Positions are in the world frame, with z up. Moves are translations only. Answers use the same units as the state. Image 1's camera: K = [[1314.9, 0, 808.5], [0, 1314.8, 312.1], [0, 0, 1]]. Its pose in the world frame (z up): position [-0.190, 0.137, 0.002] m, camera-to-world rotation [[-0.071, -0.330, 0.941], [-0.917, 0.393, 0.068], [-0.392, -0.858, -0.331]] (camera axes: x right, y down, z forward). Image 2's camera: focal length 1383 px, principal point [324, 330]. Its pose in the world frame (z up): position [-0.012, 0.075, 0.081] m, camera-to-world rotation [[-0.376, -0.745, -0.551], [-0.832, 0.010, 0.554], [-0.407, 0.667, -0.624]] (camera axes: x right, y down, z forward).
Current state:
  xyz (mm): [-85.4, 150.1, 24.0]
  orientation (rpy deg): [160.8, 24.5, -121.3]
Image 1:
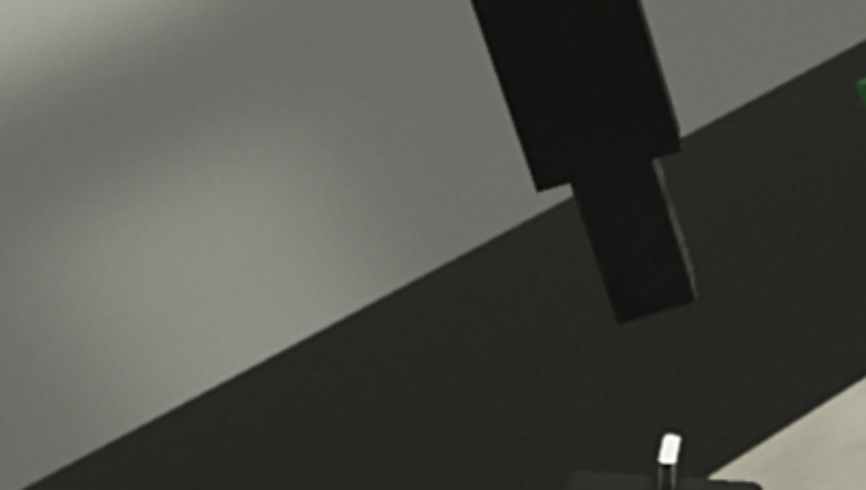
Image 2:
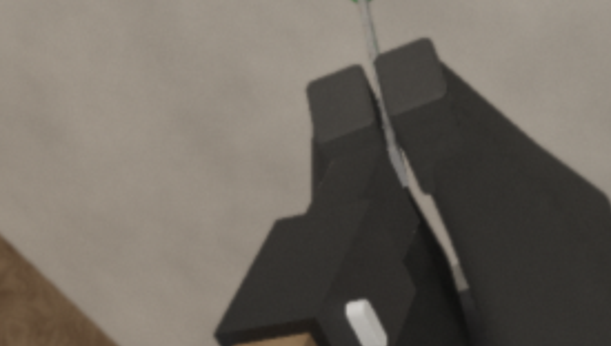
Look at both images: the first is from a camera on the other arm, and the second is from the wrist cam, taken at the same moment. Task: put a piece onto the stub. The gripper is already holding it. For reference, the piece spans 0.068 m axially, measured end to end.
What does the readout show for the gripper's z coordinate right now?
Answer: 24.0 mm
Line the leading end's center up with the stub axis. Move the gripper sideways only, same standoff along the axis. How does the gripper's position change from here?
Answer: [-4.8, -1.8, -1.0]
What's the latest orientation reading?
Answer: [160.8, 24.5, -121.3]
